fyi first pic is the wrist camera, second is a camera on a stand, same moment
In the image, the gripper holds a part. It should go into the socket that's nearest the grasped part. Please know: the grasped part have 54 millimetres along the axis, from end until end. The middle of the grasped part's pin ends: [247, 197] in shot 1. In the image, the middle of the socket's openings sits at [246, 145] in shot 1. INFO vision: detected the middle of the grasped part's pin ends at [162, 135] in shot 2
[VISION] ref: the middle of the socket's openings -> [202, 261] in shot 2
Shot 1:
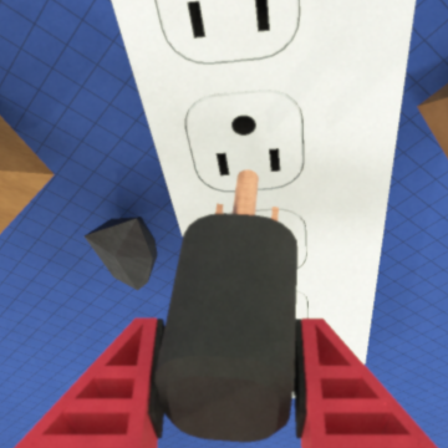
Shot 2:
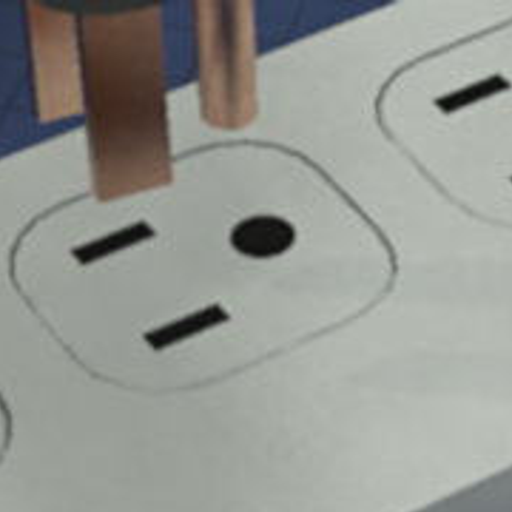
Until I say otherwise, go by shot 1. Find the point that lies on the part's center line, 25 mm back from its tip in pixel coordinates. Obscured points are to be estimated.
[238, 281]
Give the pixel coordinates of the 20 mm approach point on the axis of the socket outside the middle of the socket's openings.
[246, 207]
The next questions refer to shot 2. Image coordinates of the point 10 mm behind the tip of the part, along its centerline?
[153, 28]
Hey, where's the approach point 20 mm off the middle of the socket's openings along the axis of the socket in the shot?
[180, 72]
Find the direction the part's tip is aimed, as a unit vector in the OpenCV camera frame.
[-0.04, 0.73, 0.69]
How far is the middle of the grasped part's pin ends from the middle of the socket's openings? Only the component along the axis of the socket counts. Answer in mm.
15 mm
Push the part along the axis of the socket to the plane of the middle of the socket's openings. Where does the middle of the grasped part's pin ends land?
[180, 272]
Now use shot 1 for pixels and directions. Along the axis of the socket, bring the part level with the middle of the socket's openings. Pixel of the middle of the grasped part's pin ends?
[247, 153]
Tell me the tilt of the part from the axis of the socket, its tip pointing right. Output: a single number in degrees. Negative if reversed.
4
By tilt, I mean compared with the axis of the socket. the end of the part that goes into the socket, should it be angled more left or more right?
left
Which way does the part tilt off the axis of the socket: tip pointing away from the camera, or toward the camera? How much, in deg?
4° away
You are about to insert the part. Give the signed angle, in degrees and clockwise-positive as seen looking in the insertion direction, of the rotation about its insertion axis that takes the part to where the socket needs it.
-6°
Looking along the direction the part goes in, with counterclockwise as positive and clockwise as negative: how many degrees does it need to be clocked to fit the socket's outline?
6°
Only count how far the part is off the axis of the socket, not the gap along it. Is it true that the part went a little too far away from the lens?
Yes
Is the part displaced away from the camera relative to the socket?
Yes
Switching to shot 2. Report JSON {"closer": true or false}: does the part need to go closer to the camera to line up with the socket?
{"closer": false}
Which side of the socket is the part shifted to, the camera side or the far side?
The camera side, 1 mm.
